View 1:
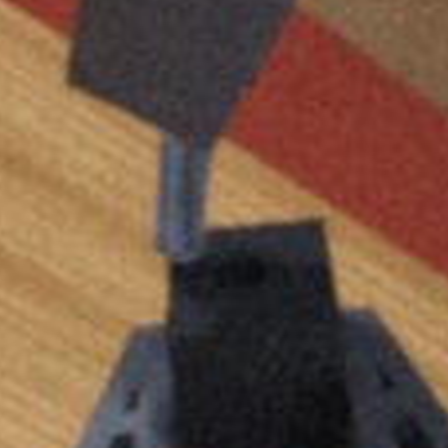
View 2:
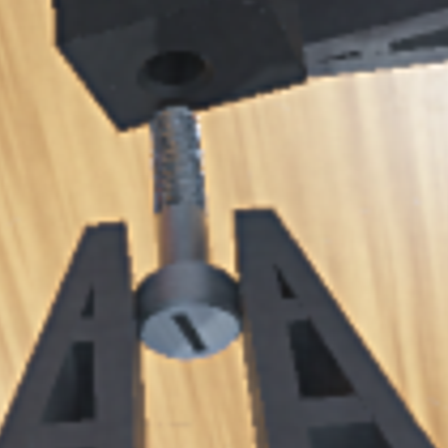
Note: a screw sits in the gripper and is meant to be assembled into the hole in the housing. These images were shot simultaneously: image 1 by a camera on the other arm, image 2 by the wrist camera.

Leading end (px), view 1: [177, 248]
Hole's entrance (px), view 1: [239, 267]
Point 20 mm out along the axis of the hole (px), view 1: [225, 102]
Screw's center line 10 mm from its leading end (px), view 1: [183, 171]
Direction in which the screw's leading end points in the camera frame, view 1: [-0.09, 0.76, 0.65]
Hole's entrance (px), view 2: [175, 74]
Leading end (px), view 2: [174, 123]
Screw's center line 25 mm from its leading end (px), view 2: [187, 295]
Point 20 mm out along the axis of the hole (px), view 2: [189, 230]
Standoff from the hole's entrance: 1.6 mm
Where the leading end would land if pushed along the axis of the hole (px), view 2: [173, 112]
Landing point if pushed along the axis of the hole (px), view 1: [179, 260]
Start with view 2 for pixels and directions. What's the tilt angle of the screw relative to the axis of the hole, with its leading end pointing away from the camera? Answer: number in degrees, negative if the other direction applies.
+10
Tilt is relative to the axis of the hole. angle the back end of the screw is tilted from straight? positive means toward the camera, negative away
+10°
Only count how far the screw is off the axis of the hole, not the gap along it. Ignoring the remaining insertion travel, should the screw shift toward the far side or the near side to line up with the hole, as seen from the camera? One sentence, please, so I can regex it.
It should shift toward the near side.
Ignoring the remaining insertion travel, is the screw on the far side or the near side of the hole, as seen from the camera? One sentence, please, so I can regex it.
It is on the far side.
